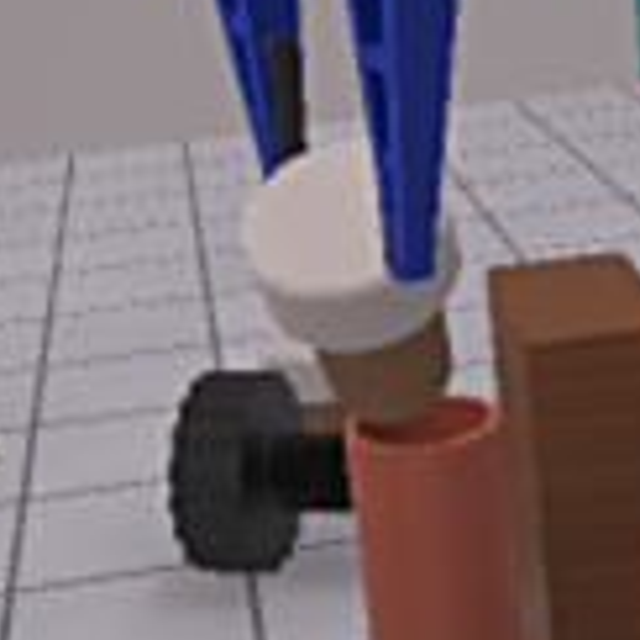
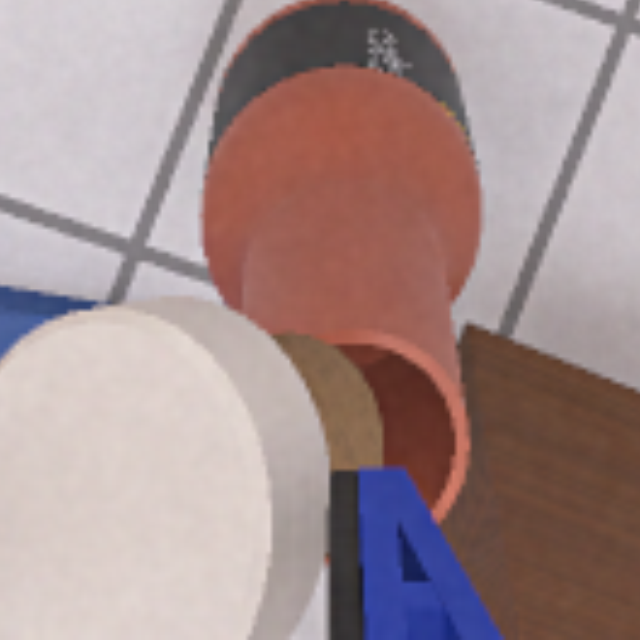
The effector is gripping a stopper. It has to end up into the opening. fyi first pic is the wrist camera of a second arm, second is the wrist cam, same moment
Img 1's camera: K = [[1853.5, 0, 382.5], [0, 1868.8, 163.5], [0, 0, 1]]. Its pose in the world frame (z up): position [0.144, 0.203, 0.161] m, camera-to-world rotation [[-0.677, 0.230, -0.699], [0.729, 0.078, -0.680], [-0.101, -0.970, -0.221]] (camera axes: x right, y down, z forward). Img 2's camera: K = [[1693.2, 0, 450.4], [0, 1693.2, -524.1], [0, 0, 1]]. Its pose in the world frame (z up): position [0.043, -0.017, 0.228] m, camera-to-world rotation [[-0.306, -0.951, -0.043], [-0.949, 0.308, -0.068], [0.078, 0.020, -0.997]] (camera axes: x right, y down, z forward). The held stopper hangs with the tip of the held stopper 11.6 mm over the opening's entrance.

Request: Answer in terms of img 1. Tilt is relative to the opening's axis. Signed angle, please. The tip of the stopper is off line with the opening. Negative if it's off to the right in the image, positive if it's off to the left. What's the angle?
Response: -7°
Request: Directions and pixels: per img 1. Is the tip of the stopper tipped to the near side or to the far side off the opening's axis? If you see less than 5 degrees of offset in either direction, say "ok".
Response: far side
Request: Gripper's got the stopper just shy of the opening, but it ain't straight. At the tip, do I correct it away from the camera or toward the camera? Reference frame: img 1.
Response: Toward
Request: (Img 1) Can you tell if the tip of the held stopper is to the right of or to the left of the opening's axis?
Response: left
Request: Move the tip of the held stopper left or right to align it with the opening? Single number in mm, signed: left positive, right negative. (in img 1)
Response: -4
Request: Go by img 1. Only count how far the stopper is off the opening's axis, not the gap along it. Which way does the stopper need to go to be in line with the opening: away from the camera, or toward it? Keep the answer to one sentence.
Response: It needs to go away from the camera.
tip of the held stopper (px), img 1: (391, 370)
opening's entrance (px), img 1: (422, 420)
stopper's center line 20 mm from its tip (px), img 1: (365, 285)
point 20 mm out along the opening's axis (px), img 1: (409, 298)
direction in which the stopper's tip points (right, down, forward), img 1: [0.20, 0.69, 0.70]
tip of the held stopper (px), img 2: (290, 445)
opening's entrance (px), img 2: (349, 448)
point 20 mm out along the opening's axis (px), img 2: (353, 579)
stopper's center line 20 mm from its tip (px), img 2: (190, 484)
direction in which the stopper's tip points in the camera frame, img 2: [0.34, 0.34, 0.88]
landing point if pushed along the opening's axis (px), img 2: (292, 378)
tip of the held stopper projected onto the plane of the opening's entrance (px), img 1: (399, 443)
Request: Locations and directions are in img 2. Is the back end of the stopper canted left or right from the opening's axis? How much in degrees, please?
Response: left, 24 degrees
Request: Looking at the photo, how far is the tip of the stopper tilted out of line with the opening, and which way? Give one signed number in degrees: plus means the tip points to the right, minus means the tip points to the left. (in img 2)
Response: 24°
